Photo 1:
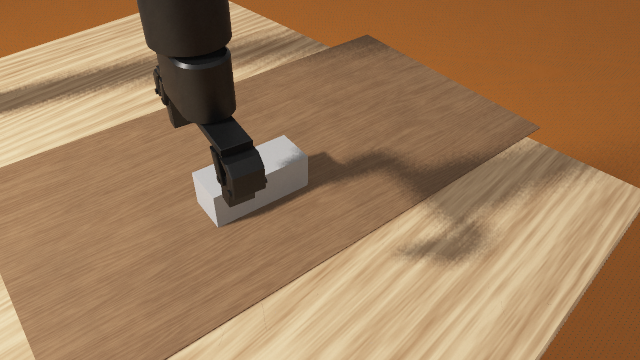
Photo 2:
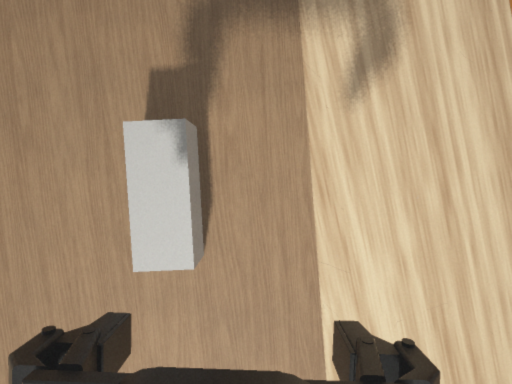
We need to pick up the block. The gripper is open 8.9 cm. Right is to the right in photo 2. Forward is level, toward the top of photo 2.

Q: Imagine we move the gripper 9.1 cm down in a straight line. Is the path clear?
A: No.
